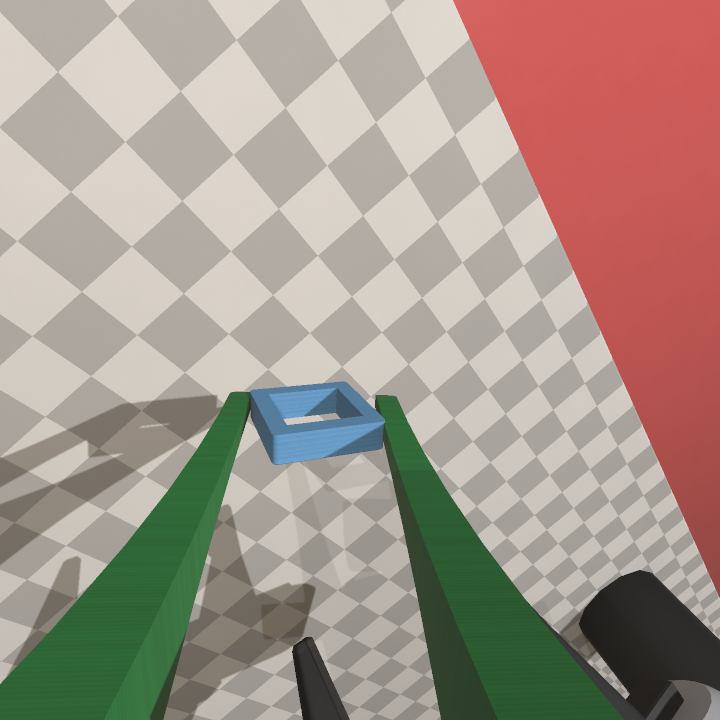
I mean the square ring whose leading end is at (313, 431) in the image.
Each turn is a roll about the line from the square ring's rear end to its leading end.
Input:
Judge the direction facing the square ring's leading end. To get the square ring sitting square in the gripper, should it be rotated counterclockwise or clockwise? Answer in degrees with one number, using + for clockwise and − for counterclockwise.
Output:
-18
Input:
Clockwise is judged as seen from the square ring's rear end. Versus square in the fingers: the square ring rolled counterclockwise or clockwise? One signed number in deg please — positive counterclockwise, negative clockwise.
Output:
18
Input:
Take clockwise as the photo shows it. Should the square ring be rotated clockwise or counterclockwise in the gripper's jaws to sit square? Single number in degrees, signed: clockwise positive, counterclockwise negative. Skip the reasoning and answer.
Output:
18
